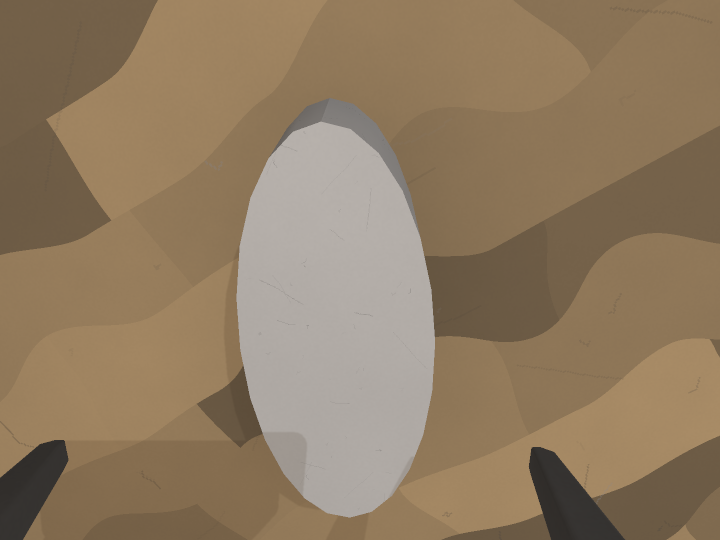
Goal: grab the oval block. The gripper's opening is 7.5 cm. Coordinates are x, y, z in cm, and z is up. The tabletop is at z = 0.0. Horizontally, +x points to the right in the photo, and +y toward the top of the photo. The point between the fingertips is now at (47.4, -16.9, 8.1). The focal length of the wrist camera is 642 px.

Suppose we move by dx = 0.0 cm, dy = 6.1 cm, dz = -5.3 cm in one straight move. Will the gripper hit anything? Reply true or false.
false

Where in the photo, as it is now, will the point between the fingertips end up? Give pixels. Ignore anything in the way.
(314, 36)

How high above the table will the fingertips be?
2.7 cm

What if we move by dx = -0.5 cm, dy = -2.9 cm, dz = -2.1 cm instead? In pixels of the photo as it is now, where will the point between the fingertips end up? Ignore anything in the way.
(288, 498)

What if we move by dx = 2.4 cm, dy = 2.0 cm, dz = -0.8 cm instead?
(448, 323)

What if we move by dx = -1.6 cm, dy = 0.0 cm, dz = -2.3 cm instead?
(226, 376)

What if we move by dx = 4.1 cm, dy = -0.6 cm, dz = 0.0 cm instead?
(547, 484)
